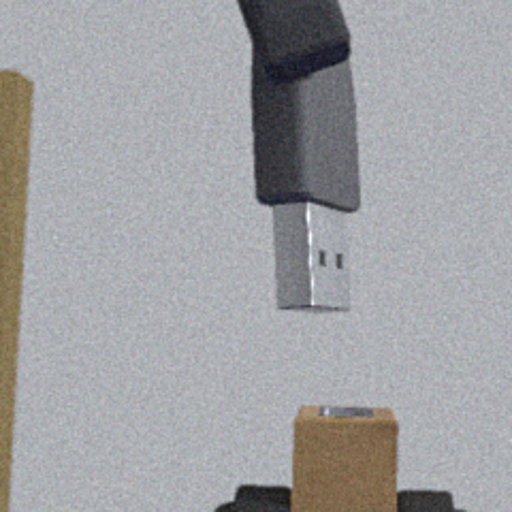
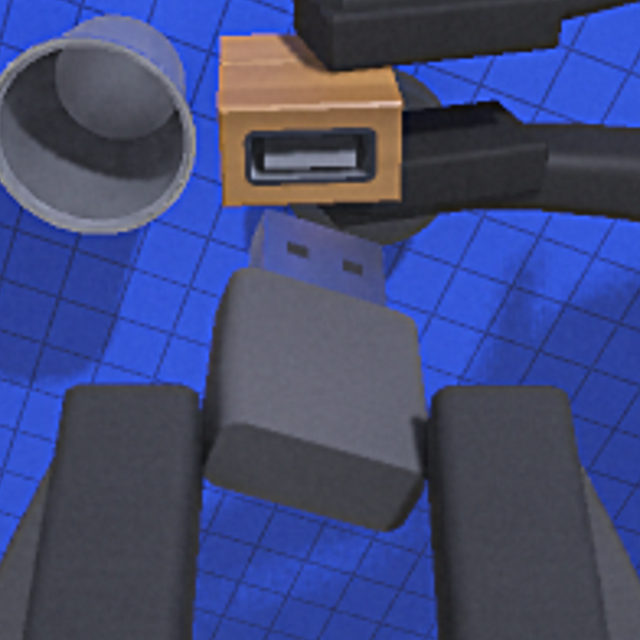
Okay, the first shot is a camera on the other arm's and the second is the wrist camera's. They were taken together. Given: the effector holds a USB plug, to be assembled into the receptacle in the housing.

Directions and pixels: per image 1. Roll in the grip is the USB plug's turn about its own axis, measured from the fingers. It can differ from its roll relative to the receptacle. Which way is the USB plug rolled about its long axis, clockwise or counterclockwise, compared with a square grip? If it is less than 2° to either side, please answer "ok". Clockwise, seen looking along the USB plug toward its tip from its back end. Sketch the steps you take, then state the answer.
Across its tip, its midline runs from (297, 311) to (333, 309)
Square in the fingers, that would run from (295, 311) to (334, 309)
So it's rolled about 21° clockwise
So: clockwise

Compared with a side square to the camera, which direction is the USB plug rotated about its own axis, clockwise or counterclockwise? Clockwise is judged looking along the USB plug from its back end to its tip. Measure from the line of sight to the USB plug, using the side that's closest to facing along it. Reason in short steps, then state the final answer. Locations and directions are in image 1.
Across its tip, its midline runs from (297, 311) to (333, 309)
Square to the camera, that would run from (295, 311) to (334, 309)
So it's rolled about 22° clockwise
So: clockwise

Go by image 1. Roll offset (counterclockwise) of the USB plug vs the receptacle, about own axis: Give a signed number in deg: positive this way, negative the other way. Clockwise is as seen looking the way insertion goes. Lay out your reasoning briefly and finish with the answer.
Across its tip, its midline runs from (297, 311) to (333, 309)
Matched to the receptacle, that would run from (295, 311) to (334, 309)
So it's rolled about 21° clockwise
So: -21

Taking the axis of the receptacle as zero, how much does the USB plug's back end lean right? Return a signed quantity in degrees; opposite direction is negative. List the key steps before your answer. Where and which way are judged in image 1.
Tip at (315, 310)
20 mm back along its center line: (306, 139)
If it were straight, that would be at (320, 137)
The difference has a component of 13.2 px left
At about 8.62 px/mm, that's 13.2 / 8.62 = 1.5 mm
Its back end leans asin(1.5 / 20) = 4° that way, so its tip points right
So: -4

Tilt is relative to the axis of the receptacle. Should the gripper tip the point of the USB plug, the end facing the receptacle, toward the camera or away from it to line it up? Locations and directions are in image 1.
Away from it

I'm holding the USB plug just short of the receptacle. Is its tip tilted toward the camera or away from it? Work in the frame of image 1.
Toward the camera.

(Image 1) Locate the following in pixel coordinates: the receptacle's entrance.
(346, 412)

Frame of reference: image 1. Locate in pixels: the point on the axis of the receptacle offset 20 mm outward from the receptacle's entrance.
(351, 238)

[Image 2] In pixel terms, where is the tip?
(316, 243)

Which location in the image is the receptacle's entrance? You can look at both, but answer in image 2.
(310, 156)

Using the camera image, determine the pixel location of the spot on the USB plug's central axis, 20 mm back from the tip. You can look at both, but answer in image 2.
(315, 379)

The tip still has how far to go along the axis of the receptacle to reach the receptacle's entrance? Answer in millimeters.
11.6 mm

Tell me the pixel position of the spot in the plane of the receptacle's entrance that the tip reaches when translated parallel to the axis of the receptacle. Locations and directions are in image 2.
(310, 190)

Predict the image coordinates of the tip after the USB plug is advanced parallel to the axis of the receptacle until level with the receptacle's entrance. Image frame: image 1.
(312, 410)

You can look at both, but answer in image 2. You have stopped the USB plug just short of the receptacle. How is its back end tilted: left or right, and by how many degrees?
Left, 4°

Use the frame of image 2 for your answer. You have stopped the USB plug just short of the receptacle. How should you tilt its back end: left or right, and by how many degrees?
Right, 4°

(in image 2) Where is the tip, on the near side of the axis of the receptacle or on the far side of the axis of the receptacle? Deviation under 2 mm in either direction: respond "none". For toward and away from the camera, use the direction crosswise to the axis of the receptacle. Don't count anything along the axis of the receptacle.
far side

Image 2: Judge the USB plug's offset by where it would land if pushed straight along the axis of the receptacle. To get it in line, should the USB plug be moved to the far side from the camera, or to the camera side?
To the camera side, 3.9 mm.
